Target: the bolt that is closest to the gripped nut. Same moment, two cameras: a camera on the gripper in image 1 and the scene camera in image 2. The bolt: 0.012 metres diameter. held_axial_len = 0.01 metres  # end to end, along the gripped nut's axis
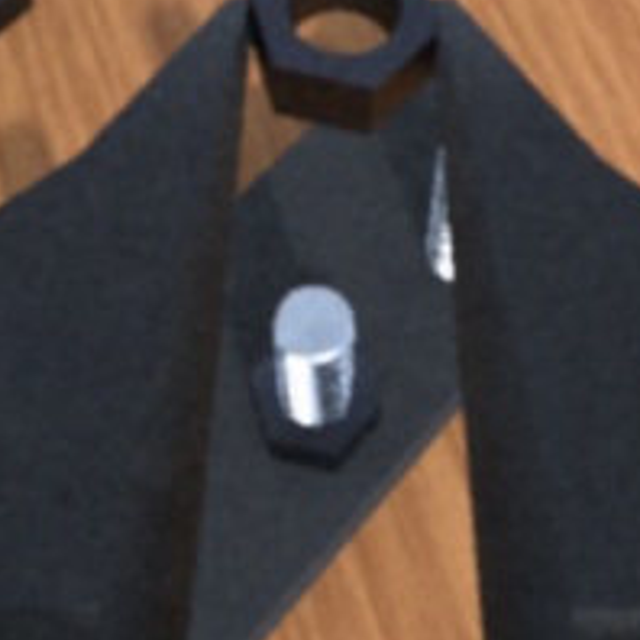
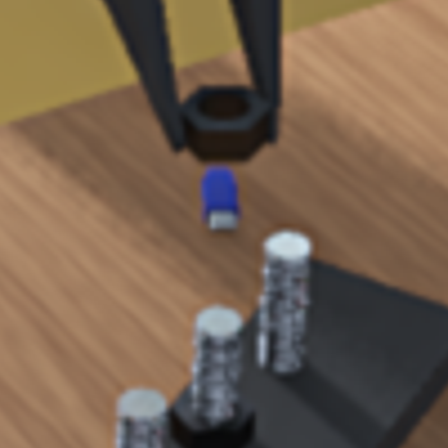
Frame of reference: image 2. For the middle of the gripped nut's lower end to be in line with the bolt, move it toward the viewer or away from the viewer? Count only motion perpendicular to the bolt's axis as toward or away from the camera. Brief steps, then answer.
Image 2: leading end at (223,141), bolt at (218,320)
Image 1: leading end at (340,56), bolt at (313,321)
Let g be the gap along the axis, d the offset away from image 2's camera, and s the offset to the right in image 2
s ≈ -1.4 mm
In image 2 it looks 42.6 mm out along the axis: 0.8 g + 0.6 d = 42.6
In image 1 it looks 29.4 mm out along the axis: 0.37 g - 0.88 d + 0.28 s = 29.4
Solving: g = 59.8 mm, d = -8.7 mm
So: away
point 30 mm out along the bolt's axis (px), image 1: (311,231)
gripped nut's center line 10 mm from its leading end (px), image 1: (344,6)
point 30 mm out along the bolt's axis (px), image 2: (224,223)
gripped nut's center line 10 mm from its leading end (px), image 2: (223,107)
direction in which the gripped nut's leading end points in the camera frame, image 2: [-0.02, 0.85, 0.52]
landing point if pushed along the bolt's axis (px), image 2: (212,340)
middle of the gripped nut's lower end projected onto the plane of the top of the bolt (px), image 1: (338,272)
